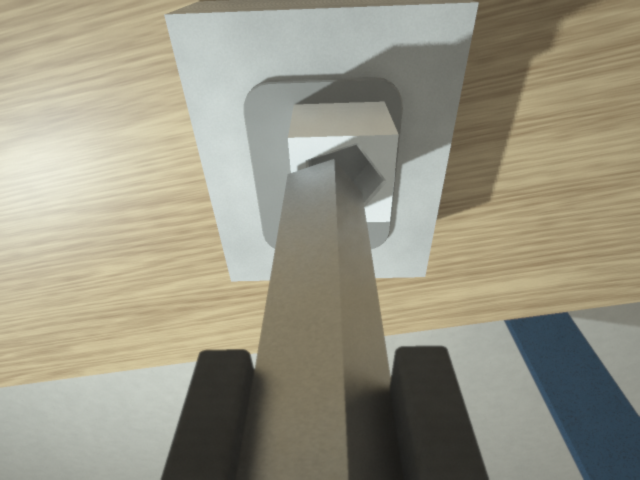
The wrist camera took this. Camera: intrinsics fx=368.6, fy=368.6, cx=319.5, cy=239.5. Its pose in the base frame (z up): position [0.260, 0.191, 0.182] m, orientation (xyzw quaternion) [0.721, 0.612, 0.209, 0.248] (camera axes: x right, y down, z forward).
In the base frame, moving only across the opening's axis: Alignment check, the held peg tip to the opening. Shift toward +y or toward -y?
+y
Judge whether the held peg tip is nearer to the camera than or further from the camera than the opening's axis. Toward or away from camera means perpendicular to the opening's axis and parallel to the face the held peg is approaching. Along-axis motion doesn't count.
further
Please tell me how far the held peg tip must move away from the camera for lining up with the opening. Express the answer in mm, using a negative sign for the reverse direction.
-2.4
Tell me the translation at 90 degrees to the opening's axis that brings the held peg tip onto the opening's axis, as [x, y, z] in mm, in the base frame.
[-1.6, 7.9, 0.0]
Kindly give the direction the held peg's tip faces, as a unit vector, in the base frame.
[0.00, 0.01, -1.00]
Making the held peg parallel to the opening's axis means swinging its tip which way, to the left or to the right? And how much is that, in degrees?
1° left
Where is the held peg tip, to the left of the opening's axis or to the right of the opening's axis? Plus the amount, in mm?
7.6 mm left
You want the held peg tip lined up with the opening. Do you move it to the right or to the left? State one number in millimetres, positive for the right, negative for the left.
7.6
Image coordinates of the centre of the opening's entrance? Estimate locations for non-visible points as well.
(342,183)
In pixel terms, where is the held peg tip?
(322,192)
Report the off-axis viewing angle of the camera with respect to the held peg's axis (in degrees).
31
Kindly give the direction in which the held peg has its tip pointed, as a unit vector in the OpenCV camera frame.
[0.01, -0.61, 0.79]
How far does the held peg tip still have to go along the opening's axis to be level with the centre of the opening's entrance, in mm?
2.0 mm
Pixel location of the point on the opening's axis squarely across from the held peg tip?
(343,185)
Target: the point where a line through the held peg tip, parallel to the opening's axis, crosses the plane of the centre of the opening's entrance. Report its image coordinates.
(322,189)
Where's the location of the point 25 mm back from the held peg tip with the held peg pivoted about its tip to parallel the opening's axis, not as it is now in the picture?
(322,234)
